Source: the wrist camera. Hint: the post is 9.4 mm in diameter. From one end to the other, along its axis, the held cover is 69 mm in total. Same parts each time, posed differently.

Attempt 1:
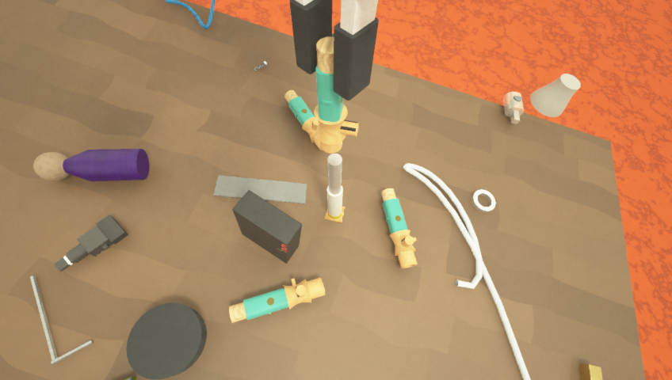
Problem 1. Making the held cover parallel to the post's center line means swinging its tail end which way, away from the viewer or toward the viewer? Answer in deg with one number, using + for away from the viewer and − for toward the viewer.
-2.7
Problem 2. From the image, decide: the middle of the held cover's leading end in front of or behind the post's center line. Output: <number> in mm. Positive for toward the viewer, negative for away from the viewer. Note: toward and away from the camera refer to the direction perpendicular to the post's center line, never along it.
-3
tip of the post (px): (334, 159)

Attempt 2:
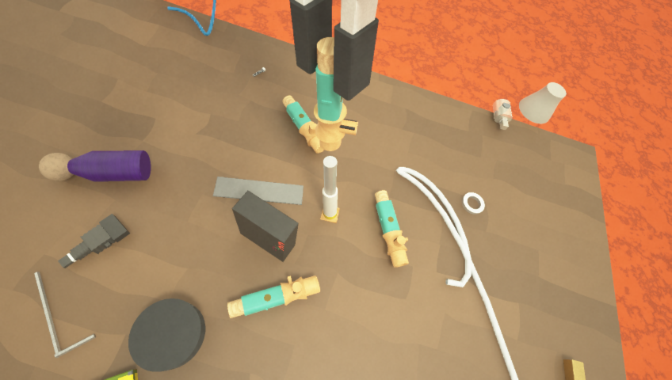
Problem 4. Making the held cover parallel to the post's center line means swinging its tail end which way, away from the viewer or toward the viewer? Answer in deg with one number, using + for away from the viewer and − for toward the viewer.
0.0
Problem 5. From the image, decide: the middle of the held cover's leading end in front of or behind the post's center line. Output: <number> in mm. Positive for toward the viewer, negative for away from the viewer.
0
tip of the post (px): (330, 161)

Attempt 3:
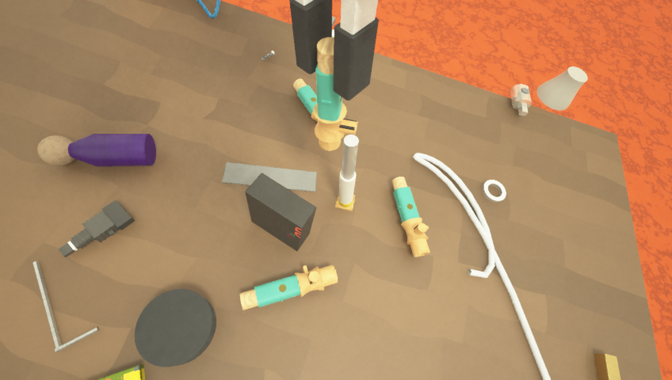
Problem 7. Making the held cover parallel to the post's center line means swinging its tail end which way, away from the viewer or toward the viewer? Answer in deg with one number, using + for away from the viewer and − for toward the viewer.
0.3
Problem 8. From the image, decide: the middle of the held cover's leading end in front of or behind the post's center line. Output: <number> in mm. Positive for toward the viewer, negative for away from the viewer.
4
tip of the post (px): (351, 140)

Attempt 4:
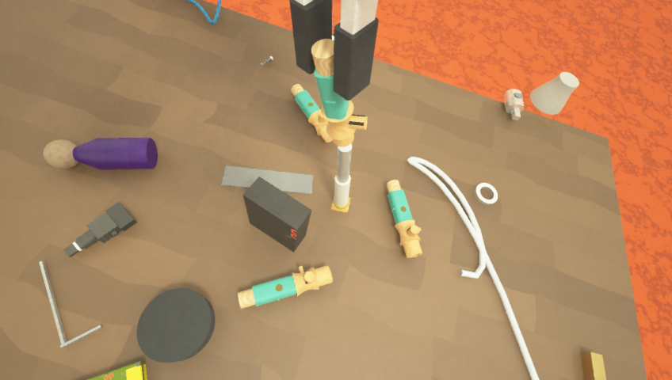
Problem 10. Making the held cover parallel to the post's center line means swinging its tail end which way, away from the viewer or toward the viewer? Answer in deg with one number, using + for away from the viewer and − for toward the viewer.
4.1
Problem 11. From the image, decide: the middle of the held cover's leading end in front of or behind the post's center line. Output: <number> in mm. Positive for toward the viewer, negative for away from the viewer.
2
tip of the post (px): (344, 146)

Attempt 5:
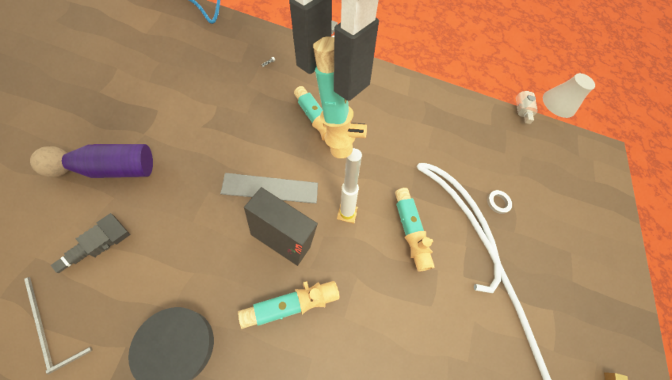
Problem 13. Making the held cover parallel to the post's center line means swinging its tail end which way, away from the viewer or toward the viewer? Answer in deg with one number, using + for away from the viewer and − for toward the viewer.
-5.9
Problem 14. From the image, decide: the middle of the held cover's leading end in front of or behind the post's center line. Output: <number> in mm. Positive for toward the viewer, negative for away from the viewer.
-2
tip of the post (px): (354, 154)

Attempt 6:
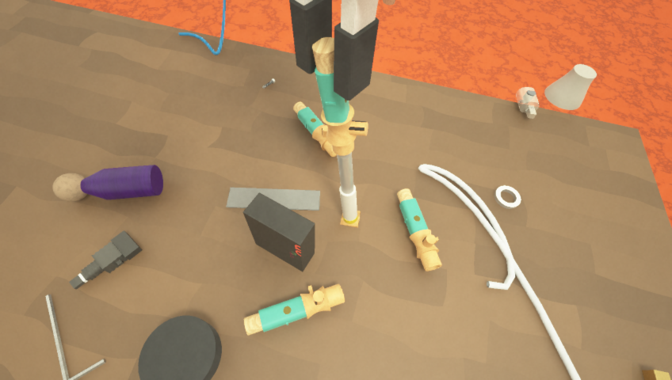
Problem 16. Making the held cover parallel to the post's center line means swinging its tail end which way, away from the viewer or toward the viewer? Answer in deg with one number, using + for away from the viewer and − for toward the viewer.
0.4
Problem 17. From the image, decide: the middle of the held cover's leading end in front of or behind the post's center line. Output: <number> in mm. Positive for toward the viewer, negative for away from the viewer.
0
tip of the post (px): (344, 152)

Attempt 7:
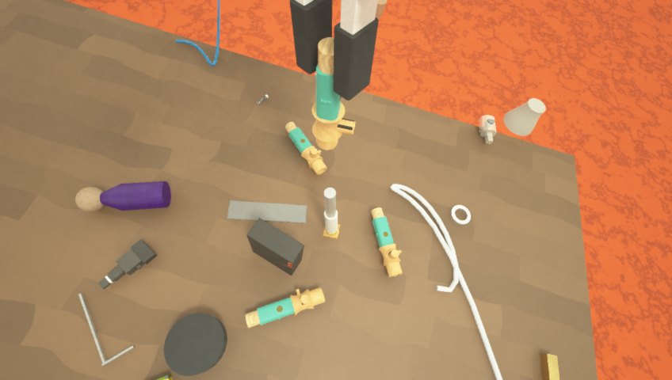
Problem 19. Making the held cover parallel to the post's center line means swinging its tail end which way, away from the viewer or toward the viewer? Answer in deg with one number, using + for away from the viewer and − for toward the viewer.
-0.2
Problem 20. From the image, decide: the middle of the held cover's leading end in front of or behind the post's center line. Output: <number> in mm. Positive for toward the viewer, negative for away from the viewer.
-5
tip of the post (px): (329, 192)

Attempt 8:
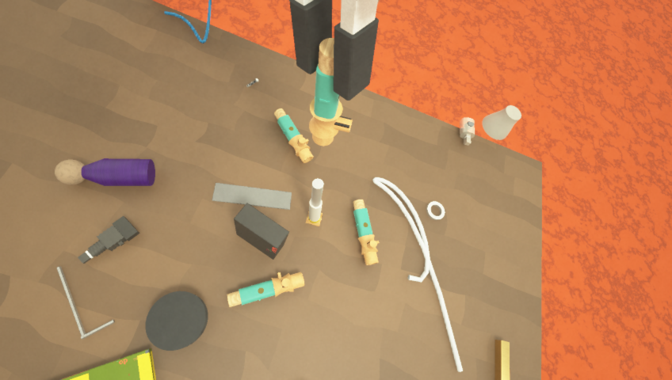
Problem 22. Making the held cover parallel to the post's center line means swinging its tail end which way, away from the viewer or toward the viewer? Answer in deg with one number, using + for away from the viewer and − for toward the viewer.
-0.1
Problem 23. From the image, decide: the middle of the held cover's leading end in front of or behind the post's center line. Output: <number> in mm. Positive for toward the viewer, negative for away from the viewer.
0
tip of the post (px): (317, 183)
